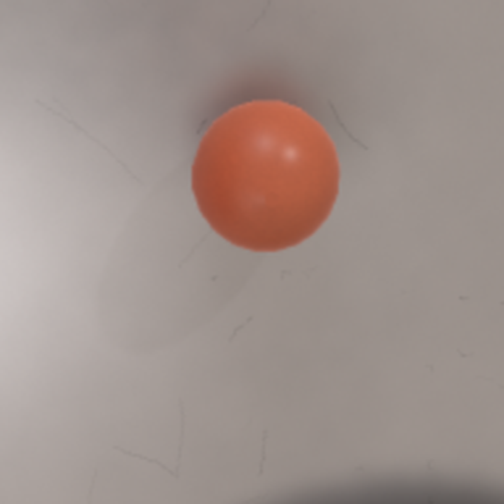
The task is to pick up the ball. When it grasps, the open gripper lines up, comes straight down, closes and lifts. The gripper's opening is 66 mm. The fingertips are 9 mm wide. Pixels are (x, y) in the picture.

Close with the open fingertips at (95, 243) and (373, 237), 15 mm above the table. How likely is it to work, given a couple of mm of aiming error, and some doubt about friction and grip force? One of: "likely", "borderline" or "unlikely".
unlikely
